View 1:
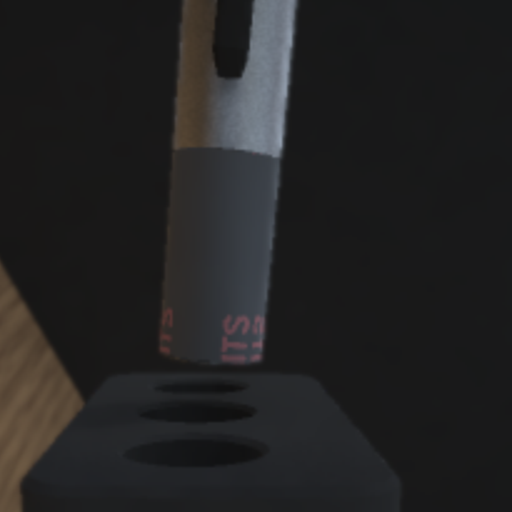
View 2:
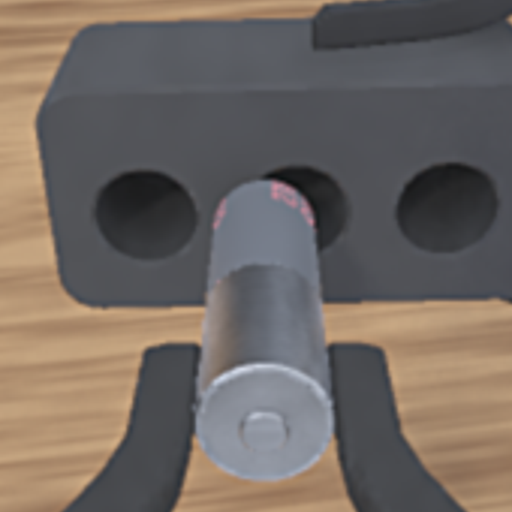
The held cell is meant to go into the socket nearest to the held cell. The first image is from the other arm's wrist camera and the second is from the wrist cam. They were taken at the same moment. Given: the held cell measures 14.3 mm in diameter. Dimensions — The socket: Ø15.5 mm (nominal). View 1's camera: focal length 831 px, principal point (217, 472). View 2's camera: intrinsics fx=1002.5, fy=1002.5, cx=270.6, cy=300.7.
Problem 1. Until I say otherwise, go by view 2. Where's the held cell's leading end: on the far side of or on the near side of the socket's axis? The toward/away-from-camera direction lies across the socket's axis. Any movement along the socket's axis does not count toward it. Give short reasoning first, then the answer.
View 2: leading end at (263, 226), socket at (296, 215)
View 1: leading end at (209, 358), socket at (196, 410)
Let g be the gap along the axis, d the offset away from view 2's camera, and s the offset to the right in view 2
s ≈ -4.9 mm
In view 2 it looks 1.2 mm out along the axis: 0.47 g + 0.88 d + 0.03 s = 1.2
In view 1 it looks 7.4 mm out along the axis: 0.98 g - 0.18 s = 7.4
Solving: g = 6.7 mm, d = -2.0 mm
Answer: near side
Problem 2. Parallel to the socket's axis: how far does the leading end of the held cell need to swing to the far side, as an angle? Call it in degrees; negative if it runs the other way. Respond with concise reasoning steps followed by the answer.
Leading end at (263, 226)
50 mm back along its center line: (264, 426)
If it were straight, that would be at (267, 458)
The difference has a component of 30.8 px to the near side
At about 7.51 px/mm, that's 30.8 / 7.51 = 4.1 mm
Its back end leans asin(4.1 / 50) = 5° that way, so its leading end points to the far side
Answer: -5
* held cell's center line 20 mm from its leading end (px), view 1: (222, 210)
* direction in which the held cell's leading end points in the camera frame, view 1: [-0.09, 0.97, 0.25]
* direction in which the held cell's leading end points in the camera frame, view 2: [-0.01, -0.47, 0.88]
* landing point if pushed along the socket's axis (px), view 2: (263, 205)
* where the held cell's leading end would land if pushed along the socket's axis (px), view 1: (209, 404)
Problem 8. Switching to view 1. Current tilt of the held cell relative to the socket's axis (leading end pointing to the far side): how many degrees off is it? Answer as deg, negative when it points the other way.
0
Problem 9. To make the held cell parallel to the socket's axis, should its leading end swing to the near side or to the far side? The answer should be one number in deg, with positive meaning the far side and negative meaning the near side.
0
